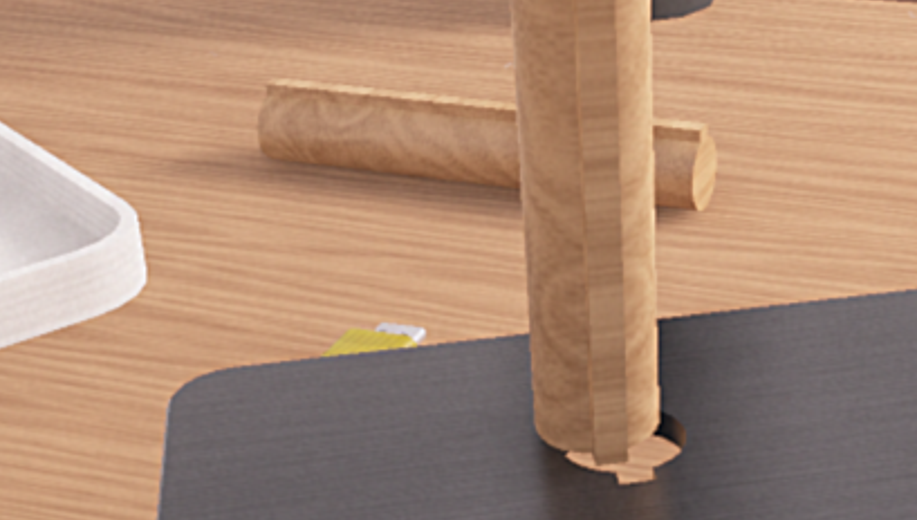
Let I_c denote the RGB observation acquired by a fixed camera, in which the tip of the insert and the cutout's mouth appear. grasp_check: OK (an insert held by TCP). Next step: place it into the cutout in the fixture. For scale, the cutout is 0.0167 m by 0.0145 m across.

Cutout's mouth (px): [622, 437]
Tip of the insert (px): [596, 419]
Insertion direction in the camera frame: [0.01, 0.89, 0.45]
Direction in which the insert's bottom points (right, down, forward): [0.00, 0.87, 0.49]
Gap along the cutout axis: 0.5 mm
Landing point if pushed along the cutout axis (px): [596, 423]
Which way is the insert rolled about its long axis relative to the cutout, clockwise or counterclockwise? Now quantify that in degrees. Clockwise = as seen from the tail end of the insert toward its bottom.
1 deg counterclockwise
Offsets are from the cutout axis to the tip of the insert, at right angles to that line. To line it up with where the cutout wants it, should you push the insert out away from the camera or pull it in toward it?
Pull in
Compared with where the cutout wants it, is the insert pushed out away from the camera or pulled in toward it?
Pushed out
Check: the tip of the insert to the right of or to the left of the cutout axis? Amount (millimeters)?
2.9 mm left
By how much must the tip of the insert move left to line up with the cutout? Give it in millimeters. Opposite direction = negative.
-2.9
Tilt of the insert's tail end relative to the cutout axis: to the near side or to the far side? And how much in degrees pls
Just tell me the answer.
2 deg to the near side
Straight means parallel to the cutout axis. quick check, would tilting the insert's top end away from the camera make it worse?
no
